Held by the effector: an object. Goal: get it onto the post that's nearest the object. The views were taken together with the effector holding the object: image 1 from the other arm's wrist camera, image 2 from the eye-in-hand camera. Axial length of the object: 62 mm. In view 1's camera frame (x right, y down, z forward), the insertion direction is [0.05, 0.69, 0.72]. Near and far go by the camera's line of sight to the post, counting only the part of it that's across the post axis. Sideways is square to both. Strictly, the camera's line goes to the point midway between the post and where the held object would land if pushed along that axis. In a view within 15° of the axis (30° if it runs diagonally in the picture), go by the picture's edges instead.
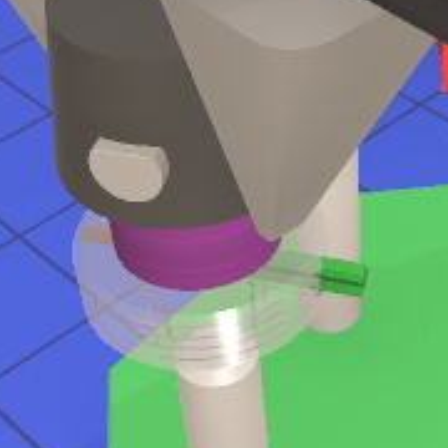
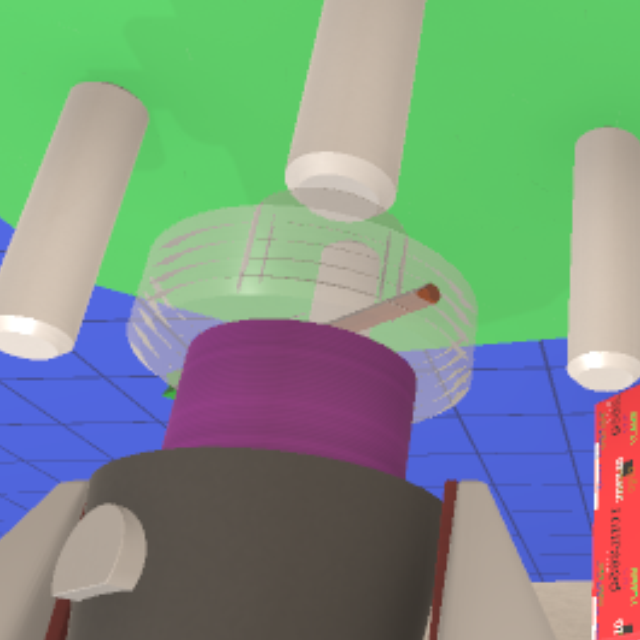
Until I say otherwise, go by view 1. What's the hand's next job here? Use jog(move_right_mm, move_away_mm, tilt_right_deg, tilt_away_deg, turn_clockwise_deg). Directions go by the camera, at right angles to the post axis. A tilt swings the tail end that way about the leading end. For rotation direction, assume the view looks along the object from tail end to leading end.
jog(0.0, 0.0, 0, 0, 0)
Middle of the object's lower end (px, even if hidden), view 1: (211, 324)
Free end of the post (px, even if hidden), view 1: (214, 346)
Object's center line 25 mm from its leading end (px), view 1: (195, 209)
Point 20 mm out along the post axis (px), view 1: (202, 259)
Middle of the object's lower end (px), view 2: (332, 231)
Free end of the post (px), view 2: (338, 199)
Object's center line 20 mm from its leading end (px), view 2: (306, 368)
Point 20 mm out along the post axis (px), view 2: (313, 329)
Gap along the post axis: 5.3 mm
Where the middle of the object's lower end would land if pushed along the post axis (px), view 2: (338, 199)
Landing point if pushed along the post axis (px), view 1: (214, 346)
